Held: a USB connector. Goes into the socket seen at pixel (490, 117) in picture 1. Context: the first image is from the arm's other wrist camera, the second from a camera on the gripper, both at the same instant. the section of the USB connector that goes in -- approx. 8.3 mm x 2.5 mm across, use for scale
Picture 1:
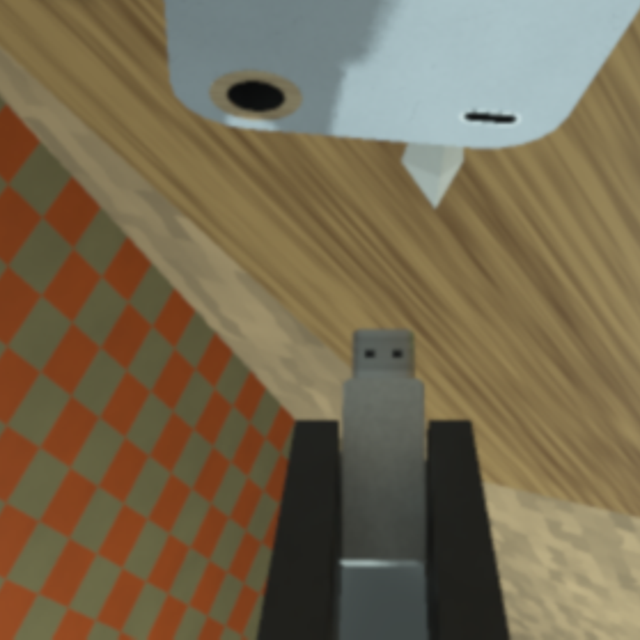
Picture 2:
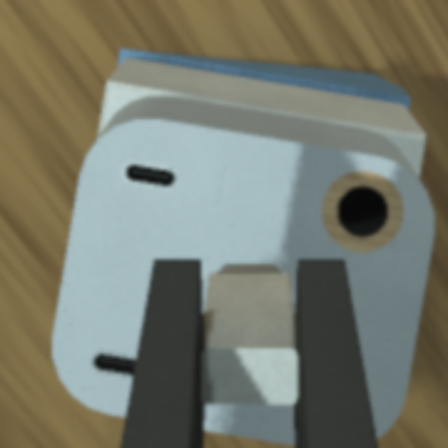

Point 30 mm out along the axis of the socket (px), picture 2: (127, 238)
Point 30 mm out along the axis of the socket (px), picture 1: (504, 300)
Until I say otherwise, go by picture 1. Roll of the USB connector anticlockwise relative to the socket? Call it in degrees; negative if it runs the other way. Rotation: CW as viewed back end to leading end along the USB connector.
10
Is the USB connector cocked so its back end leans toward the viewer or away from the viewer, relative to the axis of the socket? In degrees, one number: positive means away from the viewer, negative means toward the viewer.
0
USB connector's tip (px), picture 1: (383, 331)
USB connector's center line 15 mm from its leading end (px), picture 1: (383, 449)
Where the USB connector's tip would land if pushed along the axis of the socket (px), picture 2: (249, 190)
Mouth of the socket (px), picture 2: (150, 175)
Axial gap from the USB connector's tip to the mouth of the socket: 35 mm
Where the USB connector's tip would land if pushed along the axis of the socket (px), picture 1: (383, 108)
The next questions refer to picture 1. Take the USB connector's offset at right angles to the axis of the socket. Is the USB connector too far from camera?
No
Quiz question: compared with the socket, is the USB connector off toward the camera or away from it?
Toward it
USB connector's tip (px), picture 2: (249, 272)
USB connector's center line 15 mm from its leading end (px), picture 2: (249, 323)
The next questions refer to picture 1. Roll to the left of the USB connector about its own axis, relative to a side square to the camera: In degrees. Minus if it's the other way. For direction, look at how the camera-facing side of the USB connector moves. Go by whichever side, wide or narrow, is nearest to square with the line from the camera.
0
